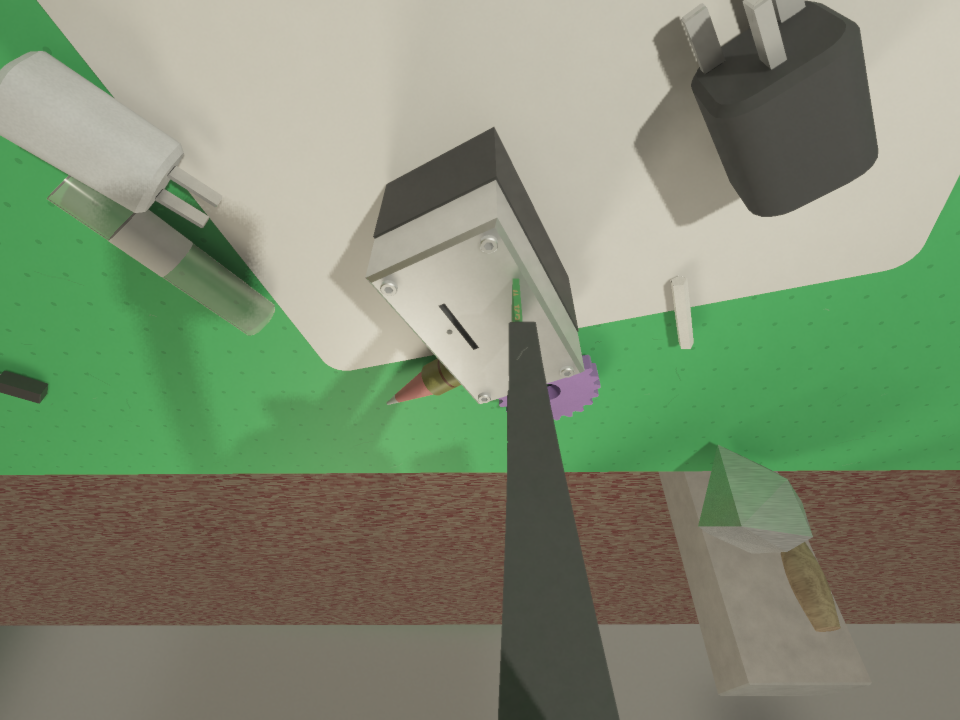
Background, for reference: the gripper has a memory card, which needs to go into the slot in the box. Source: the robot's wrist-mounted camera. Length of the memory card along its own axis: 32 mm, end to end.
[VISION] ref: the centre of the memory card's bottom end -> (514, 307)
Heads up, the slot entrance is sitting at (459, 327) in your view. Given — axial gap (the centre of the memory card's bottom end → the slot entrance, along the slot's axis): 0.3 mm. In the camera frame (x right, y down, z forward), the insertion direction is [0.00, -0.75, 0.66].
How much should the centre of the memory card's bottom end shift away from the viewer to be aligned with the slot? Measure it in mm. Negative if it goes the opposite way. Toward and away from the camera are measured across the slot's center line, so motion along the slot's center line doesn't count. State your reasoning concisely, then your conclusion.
Leading end at (514, 307), slot at (459, 327)
Gap along the axis ≈ 0.3 mm
Pushed straight in, it lands at (514, 306)
Its miss has a component of 20.5 px toward the viewer
Scale that way ≈ 2.15 px/mm
Offset = 20.5 / 2.15 = 9.5 mm
So: 9.5
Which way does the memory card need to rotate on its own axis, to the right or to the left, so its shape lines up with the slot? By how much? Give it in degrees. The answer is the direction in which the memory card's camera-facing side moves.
26° left
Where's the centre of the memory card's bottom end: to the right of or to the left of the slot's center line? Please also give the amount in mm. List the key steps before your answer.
Leading end at (514, 307), slot at (459, 327)
Gap along the axis ≈ 0.3 mm
Pushed straight in, it lands at (514, 306)
Its miss has a component of 55.3 px to the right
Scale that way ≈ 2.98 px/mm
Offset = 55.3 / 2.98 = 18.6 mm
So: 18.6 mm right
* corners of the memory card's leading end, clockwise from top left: (512, 278), (519, 278), (517, 332), (510, 333)
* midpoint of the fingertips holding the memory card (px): (519, 362)
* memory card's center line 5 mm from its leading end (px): (515, 317)
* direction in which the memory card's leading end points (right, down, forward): [0.00, -0.75, 0.66]
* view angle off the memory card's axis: 42°
